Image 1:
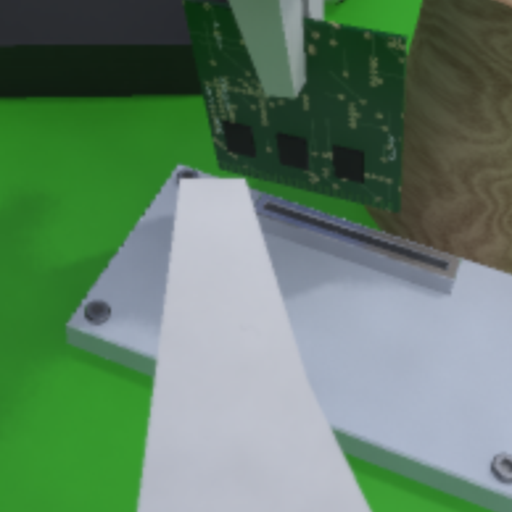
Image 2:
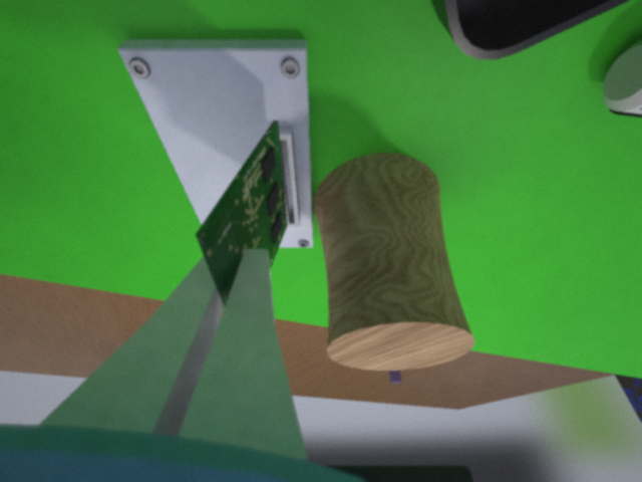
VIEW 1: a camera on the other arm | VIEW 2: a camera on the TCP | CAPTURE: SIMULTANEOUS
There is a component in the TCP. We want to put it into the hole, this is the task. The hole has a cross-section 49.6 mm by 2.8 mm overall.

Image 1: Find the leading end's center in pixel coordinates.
[307, 188]

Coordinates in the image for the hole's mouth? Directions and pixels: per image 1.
[354, 234]

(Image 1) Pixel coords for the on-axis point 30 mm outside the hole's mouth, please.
[373, 149]

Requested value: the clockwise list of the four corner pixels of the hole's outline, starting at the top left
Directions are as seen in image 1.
[267, 201], [449, 261], [446, 269], [264, 207]

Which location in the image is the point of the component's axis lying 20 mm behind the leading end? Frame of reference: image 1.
[302, 137]

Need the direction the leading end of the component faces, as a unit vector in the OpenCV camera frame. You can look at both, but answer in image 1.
[0.10, 0.64, 0.76]

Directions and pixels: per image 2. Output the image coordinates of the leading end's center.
[281, 179]

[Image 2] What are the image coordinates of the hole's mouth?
[287, 188]

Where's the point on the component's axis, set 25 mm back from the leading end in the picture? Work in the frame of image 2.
[262, 220]

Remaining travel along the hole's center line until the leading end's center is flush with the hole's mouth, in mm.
11 mm

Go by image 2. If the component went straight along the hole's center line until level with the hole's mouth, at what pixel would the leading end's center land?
[283, 162]

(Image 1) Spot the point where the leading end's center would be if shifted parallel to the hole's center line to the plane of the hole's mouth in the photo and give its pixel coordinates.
[302, 218]

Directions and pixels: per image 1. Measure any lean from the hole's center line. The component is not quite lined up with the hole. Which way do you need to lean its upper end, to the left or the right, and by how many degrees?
To the right, 9°

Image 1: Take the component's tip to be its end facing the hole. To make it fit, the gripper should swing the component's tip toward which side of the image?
Left

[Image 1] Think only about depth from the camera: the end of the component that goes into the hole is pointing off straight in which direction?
Away from the camera

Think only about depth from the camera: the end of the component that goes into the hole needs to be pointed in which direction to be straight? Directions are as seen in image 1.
Toward the camera

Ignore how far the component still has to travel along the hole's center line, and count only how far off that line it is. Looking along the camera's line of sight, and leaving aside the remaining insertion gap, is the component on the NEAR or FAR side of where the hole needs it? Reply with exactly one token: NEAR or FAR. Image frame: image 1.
FAR

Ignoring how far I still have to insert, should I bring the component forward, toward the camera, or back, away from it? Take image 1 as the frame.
I should bring it forward.

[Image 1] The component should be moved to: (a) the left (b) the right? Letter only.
b

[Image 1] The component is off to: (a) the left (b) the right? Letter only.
a

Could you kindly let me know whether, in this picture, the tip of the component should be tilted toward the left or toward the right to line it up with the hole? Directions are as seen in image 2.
The tip should be tilted toward the left.

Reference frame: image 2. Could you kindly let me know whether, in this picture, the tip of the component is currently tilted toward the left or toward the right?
The tip is tilted toward the right.
